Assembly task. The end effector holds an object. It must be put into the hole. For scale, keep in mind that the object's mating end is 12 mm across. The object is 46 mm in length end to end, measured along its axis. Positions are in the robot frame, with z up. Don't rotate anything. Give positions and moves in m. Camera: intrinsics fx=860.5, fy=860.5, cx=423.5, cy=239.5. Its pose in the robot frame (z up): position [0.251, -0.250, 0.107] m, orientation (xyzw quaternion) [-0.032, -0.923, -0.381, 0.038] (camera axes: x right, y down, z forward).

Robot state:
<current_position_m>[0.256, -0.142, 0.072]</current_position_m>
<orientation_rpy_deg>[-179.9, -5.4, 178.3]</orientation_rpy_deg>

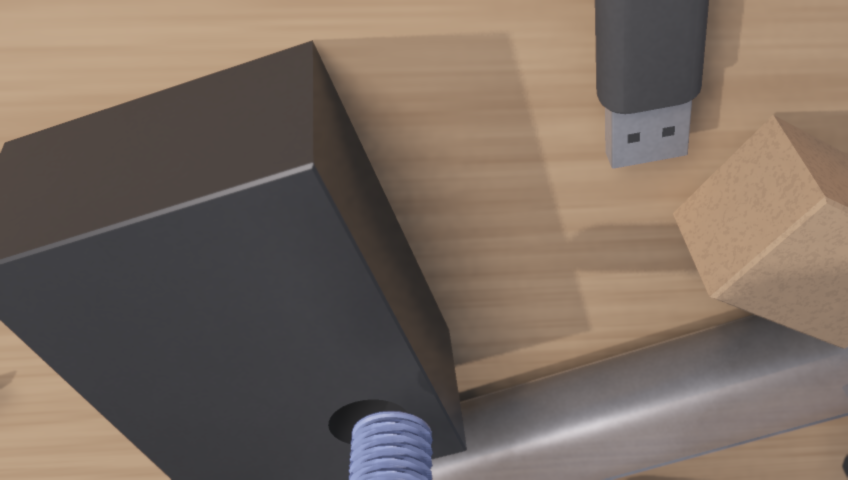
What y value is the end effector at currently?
-0.142
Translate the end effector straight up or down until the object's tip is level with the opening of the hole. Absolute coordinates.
[0.256, -0.142, 0.062]
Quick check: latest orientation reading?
[-179.9, -5.4, 178.3]
